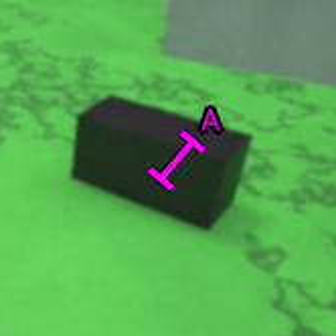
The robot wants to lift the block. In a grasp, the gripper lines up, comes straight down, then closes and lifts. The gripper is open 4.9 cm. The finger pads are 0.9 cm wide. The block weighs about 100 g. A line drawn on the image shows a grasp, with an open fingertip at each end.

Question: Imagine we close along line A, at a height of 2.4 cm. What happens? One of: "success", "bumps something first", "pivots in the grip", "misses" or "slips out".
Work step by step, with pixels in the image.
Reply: Open fingertips: [160, 178] and [192, 141]
Way in: clear.
The fingers overlap it by 1.6 cm from their tips.
Width at the pads: 3.7 cm
Once gripped, the pads press on it about 5° from head-on.
Weight: about 100 g
Center of mass: [155, 157], 1.2 cm horizontally from the middle of where it's gripped
The pads can hold that.
Answer: success
